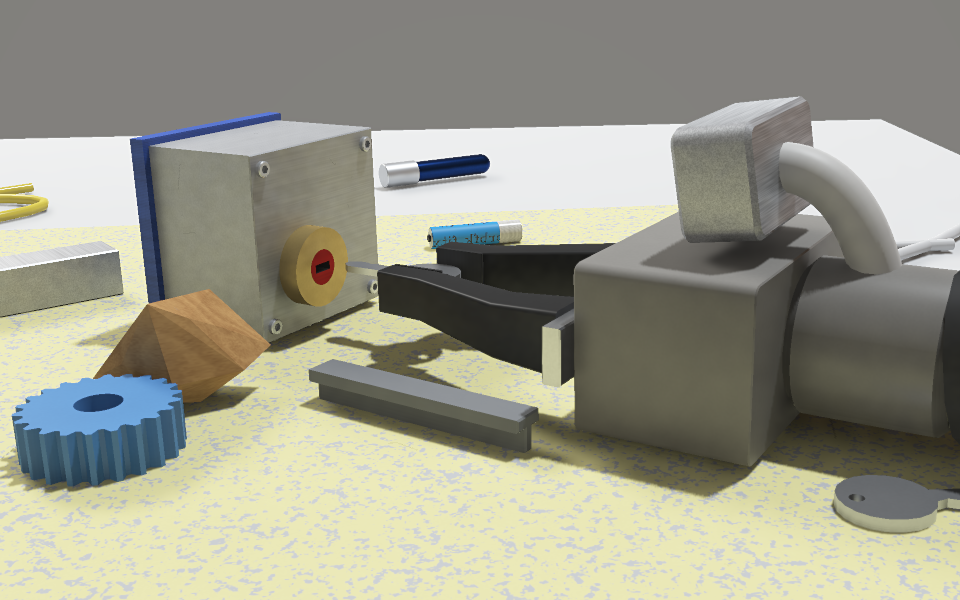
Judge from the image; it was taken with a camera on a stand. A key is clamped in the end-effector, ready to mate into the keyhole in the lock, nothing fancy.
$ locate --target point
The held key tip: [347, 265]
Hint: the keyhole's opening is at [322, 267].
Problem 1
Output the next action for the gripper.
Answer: Shift the key 2 mm toward the bottom of the picture and 6 mm toward the viewer. Then slide it straight in.
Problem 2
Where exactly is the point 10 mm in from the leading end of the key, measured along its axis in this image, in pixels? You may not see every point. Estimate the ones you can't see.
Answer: [369, 268]
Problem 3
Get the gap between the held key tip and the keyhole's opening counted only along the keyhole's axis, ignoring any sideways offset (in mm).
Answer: 6 mm
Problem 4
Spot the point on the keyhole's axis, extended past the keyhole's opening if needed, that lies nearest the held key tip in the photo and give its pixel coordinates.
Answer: [336, 269]
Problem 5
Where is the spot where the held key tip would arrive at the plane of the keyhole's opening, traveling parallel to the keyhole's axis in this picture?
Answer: [333, 263]
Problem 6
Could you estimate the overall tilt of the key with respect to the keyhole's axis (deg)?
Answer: 0.3°
